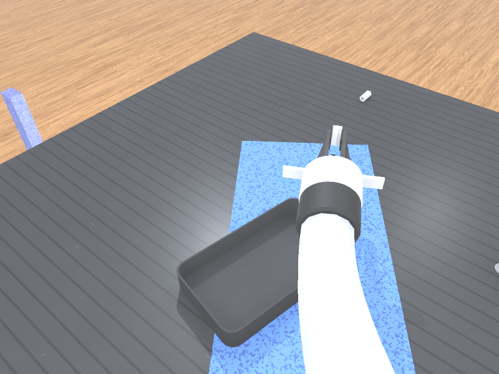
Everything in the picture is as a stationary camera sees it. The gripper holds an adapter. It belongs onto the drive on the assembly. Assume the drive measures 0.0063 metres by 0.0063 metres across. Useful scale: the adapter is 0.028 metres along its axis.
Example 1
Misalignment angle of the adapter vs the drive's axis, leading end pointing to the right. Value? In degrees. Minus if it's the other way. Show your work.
Leading end at [334, 145]
20 mm back along its center line: [336, 131]
If it were straight, that would be at [336, 133]
The difference has a component of 0.3 px to the right
At about 0.72 px/mm, that's 0.3 / 0.72 = 0.4 mm
Its back end leans asin(0.4 / 20) = 1° that way, so its leading end points to the left
Final answer: -1
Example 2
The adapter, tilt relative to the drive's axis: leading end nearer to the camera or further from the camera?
nearer
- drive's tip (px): [332, 155]
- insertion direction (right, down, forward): [0.01, 0.73, 0.68]
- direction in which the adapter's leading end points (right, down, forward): [-0.12, 0.96, 0.26]
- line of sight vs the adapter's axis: 82 degrees
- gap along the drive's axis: 9.9 mm
